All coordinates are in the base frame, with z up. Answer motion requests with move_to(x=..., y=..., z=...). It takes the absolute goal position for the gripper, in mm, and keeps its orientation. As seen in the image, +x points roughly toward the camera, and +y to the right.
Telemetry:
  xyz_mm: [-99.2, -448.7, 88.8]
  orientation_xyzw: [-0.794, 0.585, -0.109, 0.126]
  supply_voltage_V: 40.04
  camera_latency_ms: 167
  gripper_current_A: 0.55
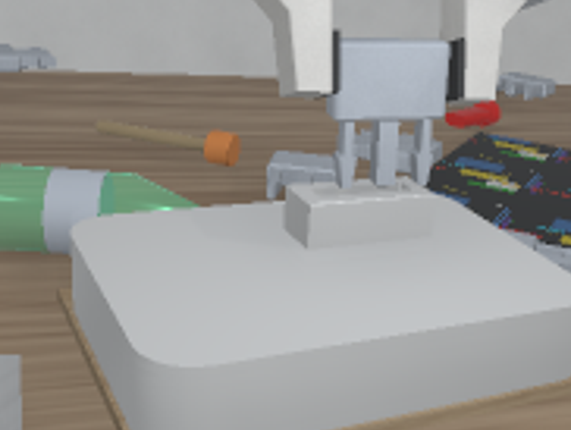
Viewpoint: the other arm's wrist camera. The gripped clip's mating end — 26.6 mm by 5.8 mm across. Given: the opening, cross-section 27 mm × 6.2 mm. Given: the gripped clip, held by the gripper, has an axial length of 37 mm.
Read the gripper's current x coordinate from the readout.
-99.2 mm

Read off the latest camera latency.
167 ms
